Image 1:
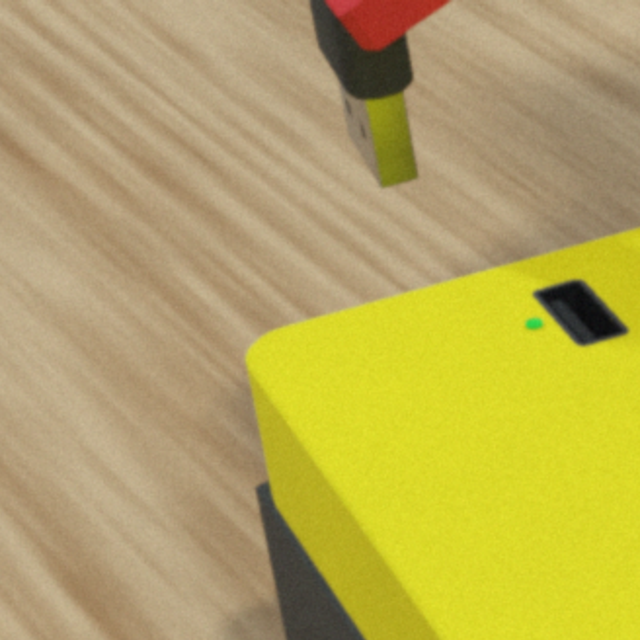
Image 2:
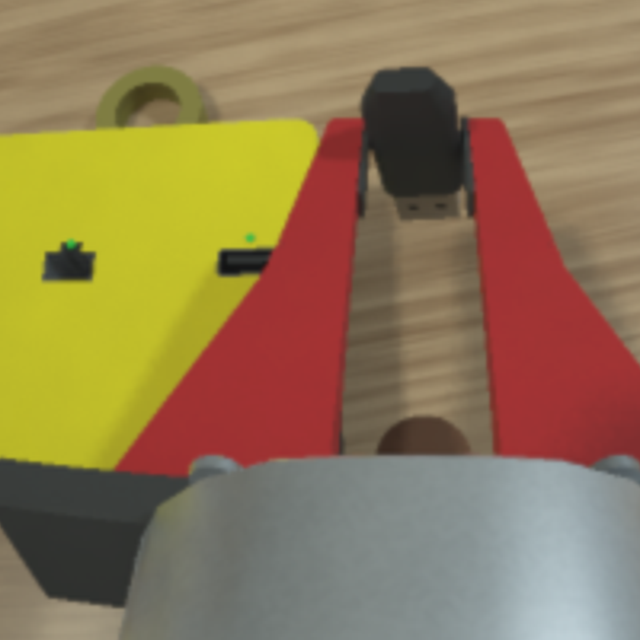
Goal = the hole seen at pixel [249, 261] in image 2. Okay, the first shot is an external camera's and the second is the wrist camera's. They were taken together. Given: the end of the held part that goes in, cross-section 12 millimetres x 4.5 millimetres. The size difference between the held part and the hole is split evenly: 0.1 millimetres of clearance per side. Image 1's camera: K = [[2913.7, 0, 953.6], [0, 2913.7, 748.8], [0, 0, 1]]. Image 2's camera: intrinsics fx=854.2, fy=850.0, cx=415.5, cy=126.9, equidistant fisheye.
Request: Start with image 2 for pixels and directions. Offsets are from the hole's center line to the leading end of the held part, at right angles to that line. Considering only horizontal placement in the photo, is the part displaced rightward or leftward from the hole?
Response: It's displaced rightward.

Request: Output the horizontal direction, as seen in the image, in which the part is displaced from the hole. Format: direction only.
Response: right

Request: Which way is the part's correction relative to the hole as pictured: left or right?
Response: Left

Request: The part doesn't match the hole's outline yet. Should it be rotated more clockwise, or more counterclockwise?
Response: It should be rotated more counterclockwise.

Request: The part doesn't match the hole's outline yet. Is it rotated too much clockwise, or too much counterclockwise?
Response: It's rotated too much clockwise.

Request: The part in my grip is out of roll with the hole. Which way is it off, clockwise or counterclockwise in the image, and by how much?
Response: Clockwise, by 3°.

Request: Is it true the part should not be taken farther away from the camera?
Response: Yes

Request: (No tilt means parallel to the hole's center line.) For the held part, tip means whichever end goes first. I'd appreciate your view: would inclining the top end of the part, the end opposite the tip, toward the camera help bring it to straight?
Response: Yes

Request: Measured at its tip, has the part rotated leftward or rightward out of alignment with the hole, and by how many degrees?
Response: Rightward, 5°

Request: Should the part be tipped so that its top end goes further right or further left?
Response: right
